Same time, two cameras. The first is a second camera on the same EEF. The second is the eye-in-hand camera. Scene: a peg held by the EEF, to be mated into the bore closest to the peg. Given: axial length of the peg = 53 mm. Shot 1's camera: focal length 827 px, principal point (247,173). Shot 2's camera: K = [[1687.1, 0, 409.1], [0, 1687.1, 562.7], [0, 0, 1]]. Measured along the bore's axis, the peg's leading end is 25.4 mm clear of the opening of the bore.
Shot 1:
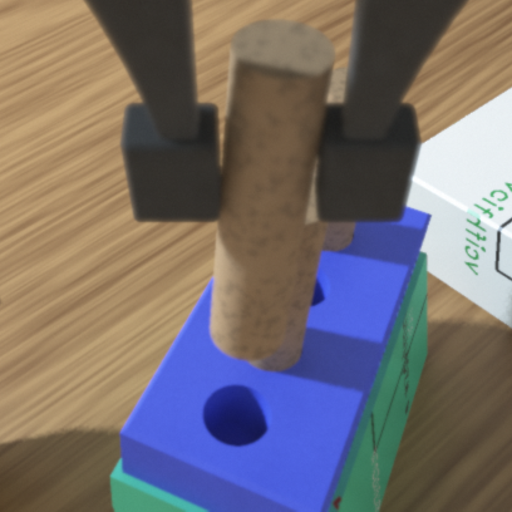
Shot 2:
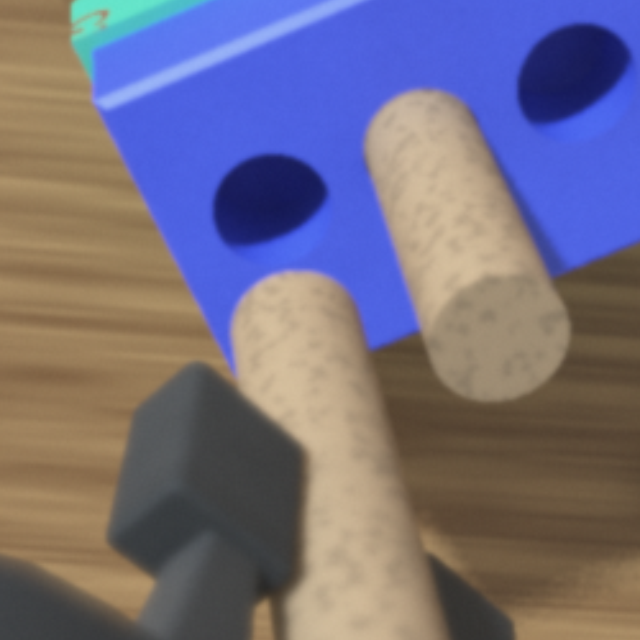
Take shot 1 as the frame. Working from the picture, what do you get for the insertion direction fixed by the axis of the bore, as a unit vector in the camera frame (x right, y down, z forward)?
[-0.08, 0.73, 0.68]
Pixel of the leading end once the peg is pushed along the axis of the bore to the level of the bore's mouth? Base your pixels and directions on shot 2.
(272,209)
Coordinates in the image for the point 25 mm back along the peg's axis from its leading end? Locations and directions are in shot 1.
(261,219)
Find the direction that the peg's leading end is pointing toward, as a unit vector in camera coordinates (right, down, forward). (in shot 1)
[-0.08, 0.73, 0.68]
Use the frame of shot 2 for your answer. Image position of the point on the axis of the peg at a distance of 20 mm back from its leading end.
(321,449)
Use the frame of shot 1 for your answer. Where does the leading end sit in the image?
(247,328)
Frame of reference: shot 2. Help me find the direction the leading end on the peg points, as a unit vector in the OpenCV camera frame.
[-0.15, -0.59, 0.79]
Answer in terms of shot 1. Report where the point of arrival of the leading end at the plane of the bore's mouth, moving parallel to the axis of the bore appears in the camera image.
(236,414)
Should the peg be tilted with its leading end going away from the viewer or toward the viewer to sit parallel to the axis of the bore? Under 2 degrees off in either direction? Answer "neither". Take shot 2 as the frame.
neither
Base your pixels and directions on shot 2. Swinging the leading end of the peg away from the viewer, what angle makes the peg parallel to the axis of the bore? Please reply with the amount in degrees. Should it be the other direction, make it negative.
0.0
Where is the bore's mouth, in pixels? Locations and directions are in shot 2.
(272,210)
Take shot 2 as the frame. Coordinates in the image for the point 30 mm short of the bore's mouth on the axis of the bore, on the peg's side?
(302,355)
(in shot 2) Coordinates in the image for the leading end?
(296,330)
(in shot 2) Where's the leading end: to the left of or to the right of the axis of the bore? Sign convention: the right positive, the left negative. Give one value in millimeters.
0
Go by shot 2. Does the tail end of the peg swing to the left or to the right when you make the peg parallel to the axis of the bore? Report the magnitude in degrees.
0.0 degrees
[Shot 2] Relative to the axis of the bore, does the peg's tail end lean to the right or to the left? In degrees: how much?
0.0 degrees
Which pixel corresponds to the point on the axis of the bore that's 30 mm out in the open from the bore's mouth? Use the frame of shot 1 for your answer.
(250,311)
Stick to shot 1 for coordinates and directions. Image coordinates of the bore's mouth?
(236,414)
